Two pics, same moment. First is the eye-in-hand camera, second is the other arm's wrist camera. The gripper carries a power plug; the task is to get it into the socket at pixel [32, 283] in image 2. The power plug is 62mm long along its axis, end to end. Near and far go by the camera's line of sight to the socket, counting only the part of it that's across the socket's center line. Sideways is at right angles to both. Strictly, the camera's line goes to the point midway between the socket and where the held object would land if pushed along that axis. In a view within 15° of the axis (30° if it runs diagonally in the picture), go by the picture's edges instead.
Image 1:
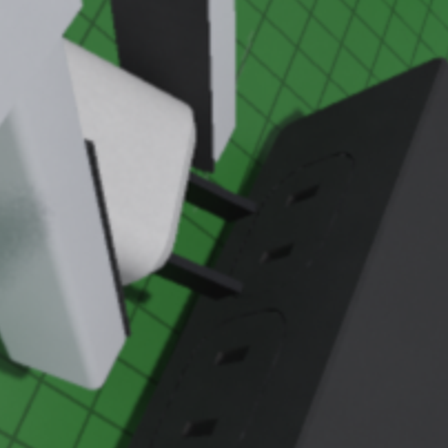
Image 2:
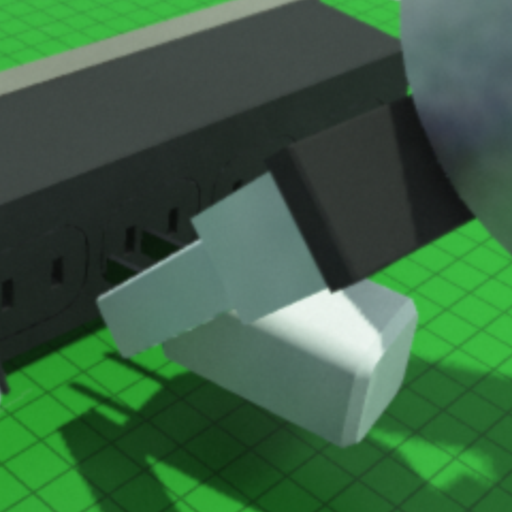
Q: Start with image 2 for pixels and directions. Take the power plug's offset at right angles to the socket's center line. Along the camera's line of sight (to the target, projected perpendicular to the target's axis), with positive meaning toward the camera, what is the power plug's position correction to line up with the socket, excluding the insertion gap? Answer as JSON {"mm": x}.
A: {"mm": 5}
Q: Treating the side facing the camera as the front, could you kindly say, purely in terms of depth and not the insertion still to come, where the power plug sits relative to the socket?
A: Behind it
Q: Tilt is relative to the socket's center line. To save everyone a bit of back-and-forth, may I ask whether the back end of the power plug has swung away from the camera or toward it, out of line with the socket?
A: Away
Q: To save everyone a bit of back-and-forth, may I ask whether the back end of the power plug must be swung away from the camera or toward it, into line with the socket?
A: Toward
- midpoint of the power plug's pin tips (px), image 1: [238, 253]
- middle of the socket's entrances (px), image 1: [289, 223]
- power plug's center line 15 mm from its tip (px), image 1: [155, 215]
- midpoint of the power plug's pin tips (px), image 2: [125, 252]
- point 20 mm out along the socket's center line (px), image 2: [90, 331]
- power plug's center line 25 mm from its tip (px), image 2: [225, 300]
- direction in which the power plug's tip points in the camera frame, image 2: [-0.84, -0.35, 0.40]
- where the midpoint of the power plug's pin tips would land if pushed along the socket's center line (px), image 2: [94, 229]
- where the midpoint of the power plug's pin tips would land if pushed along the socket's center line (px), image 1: [285, 294]
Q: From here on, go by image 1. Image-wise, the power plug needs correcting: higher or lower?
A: Higher
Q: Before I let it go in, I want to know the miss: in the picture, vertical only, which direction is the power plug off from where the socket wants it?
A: Down
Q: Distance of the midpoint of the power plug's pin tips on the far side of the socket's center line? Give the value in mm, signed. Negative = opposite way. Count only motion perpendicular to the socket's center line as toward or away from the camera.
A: -15
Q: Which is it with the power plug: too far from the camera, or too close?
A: Too close to the camera, 15 mm.
